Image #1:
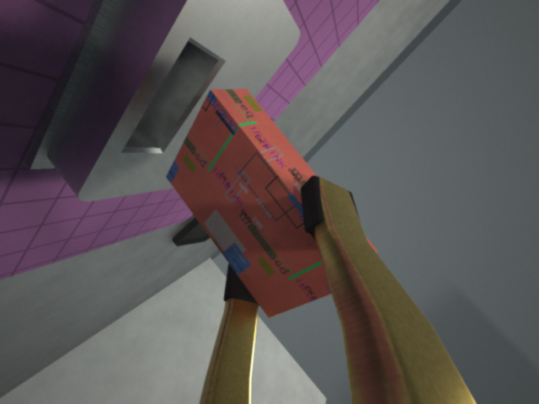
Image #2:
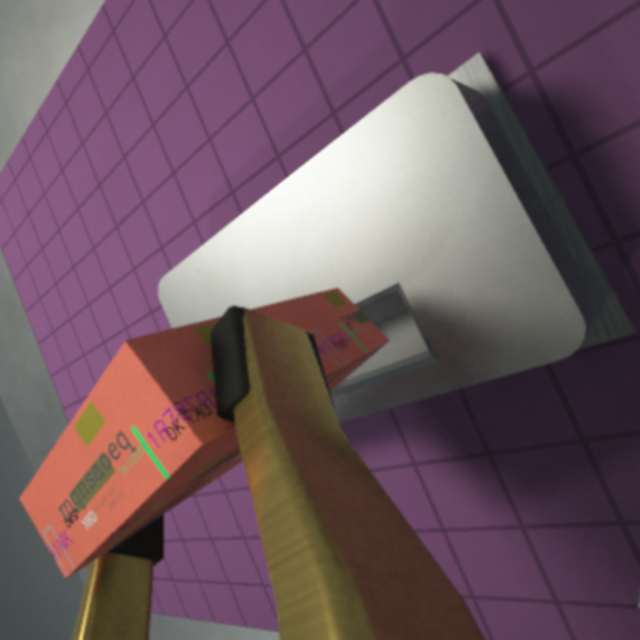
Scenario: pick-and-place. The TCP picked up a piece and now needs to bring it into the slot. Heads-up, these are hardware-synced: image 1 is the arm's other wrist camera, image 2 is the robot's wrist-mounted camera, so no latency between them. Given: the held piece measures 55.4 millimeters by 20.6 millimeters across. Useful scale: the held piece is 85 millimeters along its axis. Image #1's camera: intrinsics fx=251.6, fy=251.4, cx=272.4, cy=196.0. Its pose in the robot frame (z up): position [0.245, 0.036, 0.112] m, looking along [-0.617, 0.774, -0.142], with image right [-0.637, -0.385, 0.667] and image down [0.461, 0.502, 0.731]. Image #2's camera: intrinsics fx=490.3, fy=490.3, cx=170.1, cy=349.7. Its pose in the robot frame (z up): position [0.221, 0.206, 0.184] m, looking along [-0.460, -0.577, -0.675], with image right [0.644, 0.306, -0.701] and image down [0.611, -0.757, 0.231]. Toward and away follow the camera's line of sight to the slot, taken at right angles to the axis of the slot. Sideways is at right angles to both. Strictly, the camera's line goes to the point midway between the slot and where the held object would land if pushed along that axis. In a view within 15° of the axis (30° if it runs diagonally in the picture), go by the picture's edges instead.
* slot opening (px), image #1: (173, 106)
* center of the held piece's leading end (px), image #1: (202, 136)
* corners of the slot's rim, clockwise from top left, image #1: (190, 43), (221, 63), (162, 150), (126, 149)
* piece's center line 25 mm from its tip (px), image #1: (234, 178)
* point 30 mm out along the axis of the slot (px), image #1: (213, 150)
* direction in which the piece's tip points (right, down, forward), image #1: [-0.61, -0.79, 0.10]
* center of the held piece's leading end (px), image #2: (299, 373)
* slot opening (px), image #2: (333, 356)
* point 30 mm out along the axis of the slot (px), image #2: (286, 380)
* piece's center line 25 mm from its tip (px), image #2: (258, 393)
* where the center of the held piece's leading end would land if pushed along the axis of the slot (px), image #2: (332, 356)
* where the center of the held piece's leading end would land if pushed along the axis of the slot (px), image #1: (174, 105)

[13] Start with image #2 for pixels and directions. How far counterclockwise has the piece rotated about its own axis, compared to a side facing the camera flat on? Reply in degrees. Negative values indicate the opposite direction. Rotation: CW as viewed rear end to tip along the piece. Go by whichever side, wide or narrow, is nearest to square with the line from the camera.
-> 14.4

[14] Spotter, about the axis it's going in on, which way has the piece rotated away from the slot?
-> Counterclockwise

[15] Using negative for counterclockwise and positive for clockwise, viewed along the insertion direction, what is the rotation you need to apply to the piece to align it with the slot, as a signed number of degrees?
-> +18.3°

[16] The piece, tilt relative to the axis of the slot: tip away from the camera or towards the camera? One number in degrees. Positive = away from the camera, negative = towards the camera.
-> 5.0

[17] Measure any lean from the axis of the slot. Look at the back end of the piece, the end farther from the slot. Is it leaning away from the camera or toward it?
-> Toward it

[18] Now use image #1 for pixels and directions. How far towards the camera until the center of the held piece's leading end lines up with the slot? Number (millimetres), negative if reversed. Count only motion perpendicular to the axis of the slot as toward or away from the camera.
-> -0.2
